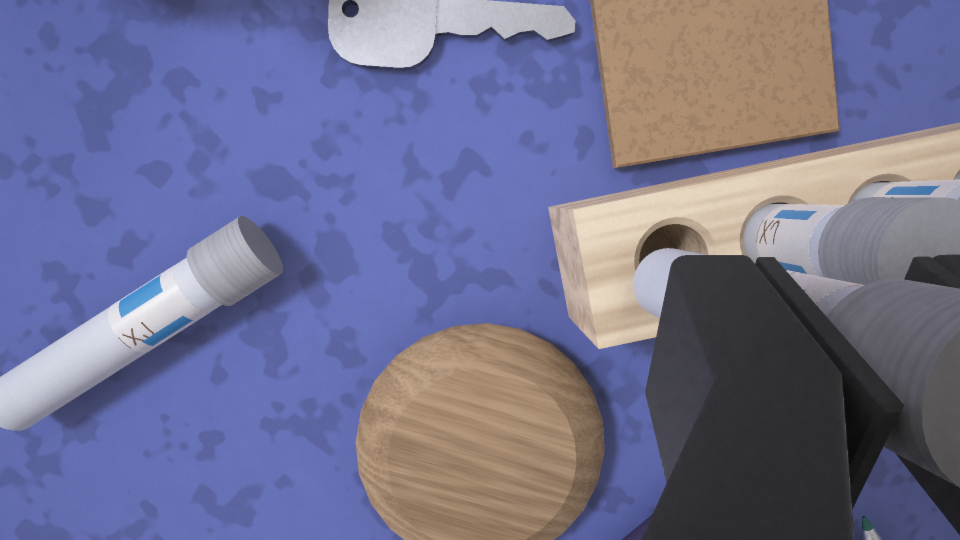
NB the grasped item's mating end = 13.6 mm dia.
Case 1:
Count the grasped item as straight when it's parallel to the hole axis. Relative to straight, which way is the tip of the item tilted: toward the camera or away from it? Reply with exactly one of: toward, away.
toward
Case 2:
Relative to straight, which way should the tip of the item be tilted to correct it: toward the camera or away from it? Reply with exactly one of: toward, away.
away
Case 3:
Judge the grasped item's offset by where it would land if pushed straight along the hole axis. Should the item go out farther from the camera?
Yes
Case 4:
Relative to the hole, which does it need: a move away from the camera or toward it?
away
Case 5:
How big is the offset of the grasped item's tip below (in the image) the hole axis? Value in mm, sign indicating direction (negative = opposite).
+5
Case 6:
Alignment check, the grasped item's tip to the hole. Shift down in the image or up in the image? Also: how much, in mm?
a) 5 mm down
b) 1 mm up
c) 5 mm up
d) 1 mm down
c
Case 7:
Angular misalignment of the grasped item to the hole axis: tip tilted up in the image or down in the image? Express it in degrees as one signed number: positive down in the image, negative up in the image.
+1
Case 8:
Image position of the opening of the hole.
(676, 259)
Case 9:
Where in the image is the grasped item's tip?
(665, 282)
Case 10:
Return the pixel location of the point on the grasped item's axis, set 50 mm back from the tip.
(830, 338)
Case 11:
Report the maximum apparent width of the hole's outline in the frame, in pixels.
72 px
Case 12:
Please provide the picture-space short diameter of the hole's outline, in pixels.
68 px
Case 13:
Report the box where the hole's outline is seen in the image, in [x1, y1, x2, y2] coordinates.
[641, 224, 711, 294]
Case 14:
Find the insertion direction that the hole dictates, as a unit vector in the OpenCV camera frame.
[-0.04, -0.12, 0.99]
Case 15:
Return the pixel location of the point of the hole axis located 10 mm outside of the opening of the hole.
(695, 265)
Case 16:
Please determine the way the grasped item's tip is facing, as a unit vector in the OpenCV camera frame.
[-0.09, -0.11, 0.99]
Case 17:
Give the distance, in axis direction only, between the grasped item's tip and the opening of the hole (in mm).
3 mm
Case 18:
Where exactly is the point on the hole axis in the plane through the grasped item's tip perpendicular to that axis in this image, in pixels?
(681, 261)
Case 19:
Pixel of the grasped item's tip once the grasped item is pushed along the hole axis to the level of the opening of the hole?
(660, 280)
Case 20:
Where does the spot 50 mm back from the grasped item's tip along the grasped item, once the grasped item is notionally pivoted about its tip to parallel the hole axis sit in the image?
(808, 341)
